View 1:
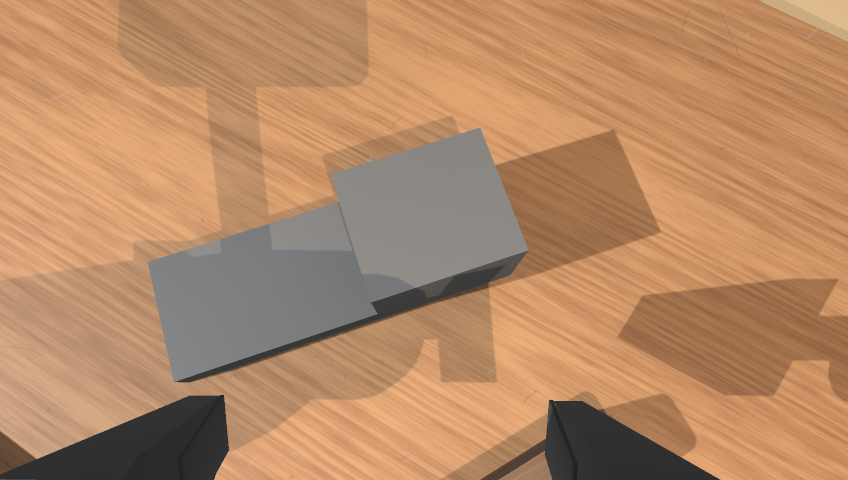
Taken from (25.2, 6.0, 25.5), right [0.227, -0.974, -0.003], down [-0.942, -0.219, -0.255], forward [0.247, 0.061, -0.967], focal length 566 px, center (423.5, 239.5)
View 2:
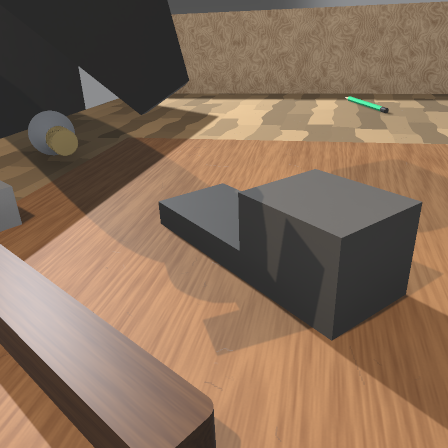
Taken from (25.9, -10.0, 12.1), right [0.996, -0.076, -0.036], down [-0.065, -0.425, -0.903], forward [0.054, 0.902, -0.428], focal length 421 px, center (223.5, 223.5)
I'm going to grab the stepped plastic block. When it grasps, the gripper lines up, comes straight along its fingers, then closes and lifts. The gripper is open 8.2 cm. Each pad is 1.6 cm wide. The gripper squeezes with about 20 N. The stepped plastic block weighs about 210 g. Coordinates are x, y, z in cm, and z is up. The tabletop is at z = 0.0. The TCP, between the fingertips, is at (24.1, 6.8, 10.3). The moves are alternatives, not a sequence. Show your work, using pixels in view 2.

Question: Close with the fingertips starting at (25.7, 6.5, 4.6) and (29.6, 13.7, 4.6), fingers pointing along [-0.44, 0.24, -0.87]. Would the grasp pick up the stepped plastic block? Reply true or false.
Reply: Open fingertips: (197, 219) and (261, 164)
Their height above the table: 4.6 cm
Way in: clear.
The fingers overlap it by 0.7 cm from their tips.
They meet a corner or a slope.
That's too steep for friction to hold.
Answer: false

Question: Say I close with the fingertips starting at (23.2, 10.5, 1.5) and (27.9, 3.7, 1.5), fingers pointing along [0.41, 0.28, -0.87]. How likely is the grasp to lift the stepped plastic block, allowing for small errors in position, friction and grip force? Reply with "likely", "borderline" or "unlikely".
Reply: Open fingertips: (153, 243) and (257, 312)
Their height above the table: 1.5 cm
Way in: clear.
Between the pads: nothing. They close 2.1 cm to the side of it.
Answer: unlikely
